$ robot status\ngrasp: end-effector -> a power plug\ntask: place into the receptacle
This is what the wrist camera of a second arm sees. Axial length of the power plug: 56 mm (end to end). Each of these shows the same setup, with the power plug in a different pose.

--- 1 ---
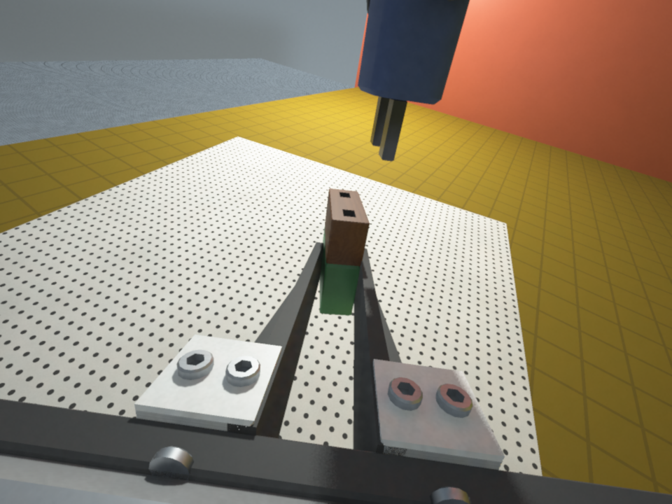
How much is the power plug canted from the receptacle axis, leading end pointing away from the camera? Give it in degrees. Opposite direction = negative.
+2.1
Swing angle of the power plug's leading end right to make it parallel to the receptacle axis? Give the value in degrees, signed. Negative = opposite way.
+0.5
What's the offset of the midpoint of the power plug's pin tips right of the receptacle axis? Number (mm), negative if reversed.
+9.3
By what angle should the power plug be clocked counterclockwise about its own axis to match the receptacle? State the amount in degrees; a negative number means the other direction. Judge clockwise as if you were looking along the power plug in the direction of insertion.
+1.0

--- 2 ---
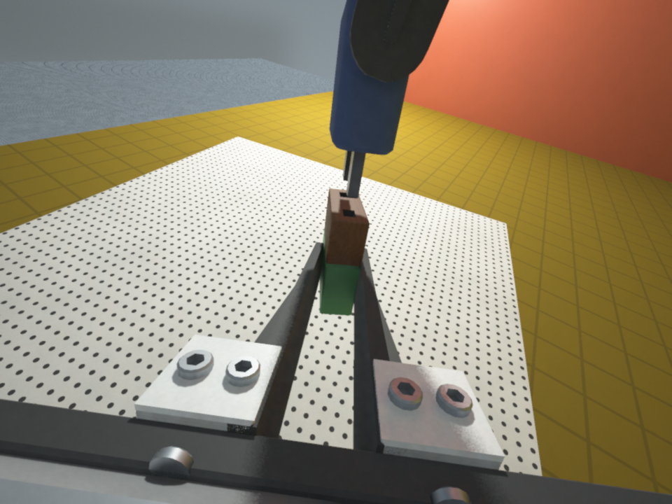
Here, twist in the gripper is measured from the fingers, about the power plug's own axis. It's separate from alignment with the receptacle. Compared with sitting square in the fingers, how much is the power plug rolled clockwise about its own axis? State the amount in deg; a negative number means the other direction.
0.0
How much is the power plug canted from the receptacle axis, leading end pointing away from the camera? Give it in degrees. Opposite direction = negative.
0.0
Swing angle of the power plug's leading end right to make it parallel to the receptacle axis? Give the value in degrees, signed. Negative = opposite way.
0.0
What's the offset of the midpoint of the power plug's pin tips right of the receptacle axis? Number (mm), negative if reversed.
0.0
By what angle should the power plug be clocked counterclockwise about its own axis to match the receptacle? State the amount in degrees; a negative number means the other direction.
0.0

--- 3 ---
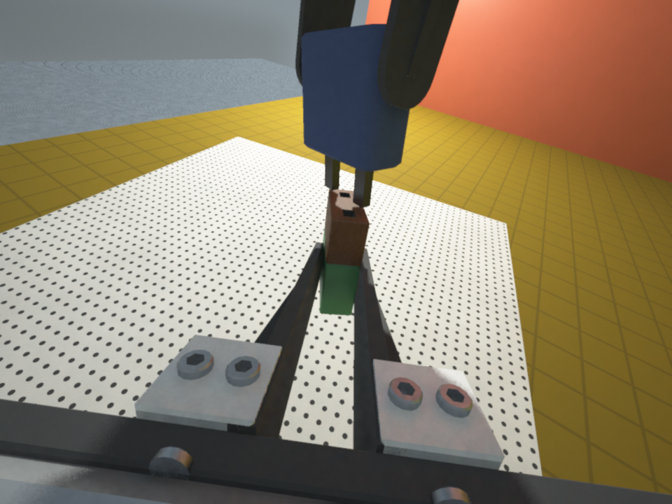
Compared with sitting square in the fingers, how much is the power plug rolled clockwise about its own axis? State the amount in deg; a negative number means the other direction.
0.0
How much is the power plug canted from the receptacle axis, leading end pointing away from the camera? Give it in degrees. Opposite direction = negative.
+3.8
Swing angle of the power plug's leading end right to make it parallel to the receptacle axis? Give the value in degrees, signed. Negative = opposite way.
-4.8
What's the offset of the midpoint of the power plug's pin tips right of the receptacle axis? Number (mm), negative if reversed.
-1.0
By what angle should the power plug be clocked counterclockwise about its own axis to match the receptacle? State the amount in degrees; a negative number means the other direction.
-31.3

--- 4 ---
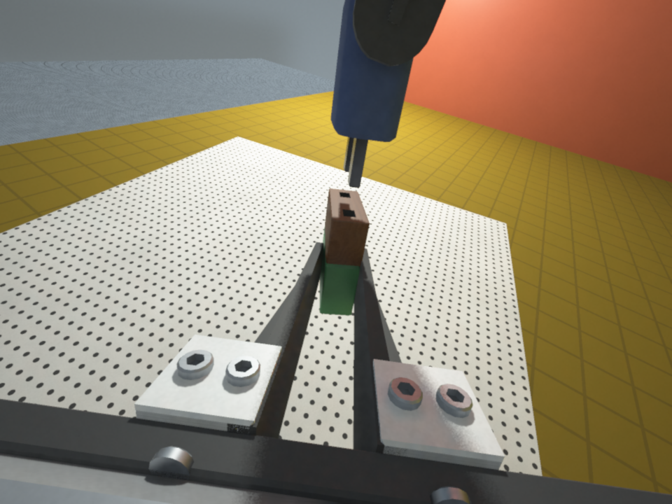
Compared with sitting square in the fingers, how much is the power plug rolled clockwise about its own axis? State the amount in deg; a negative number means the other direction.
0.0
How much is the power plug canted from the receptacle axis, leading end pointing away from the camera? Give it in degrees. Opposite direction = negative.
-0.2
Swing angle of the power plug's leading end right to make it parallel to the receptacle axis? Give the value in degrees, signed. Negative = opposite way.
+0.3
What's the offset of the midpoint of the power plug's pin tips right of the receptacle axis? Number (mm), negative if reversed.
0.0
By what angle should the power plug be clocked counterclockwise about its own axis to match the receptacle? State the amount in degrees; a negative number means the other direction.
0.0

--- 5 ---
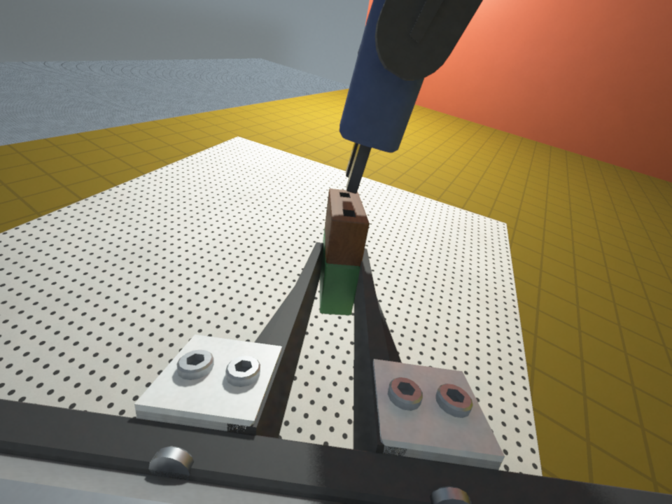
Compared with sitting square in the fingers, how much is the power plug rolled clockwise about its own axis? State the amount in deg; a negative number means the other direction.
+2.6
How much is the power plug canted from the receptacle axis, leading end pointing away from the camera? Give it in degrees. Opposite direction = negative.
-1.8
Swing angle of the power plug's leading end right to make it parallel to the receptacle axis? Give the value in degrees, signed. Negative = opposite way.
+8.4
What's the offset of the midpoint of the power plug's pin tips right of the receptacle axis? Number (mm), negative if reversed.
+0.1
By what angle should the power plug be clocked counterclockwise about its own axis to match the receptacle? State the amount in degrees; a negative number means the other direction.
+3.9

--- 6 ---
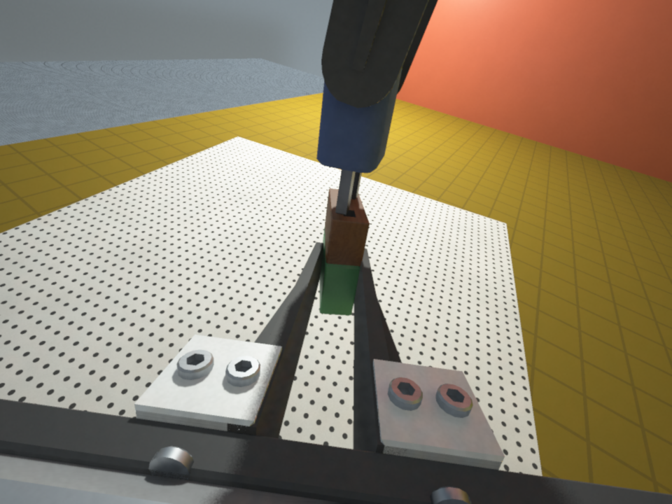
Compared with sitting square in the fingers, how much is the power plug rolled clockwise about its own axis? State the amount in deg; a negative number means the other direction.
0.0
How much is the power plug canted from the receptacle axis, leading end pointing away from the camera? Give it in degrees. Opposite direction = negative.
-2.1
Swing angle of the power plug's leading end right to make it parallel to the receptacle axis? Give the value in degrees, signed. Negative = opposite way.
+0.2
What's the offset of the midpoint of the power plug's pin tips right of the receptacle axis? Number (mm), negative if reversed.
+0.4
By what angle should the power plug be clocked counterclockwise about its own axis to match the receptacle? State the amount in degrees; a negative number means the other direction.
+16.0

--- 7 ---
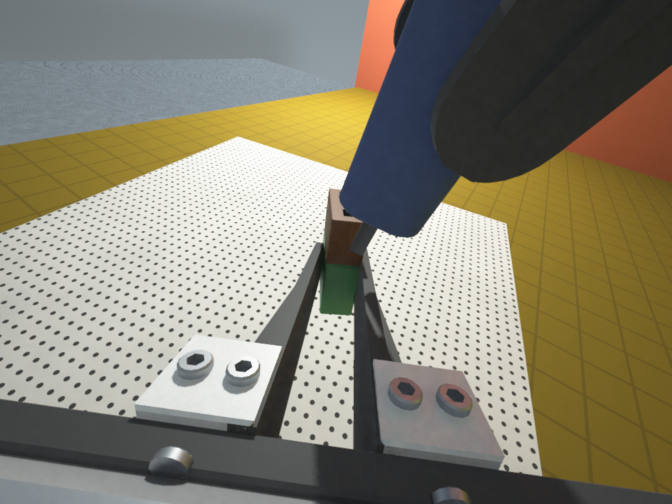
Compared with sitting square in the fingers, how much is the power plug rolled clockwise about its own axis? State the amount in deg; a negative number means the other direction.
+17.2
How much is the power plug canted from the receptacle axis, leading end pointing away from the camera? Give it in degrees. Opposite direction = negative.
+17.5
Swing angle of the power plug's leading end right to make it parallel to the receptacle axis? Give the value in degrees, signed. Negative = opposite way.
+12.4
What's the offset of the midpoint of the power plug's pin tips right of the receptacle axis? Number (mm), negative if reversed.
+8.3
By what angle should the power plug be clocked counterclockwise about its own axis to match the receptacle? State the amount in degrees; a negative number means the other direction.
+17.2
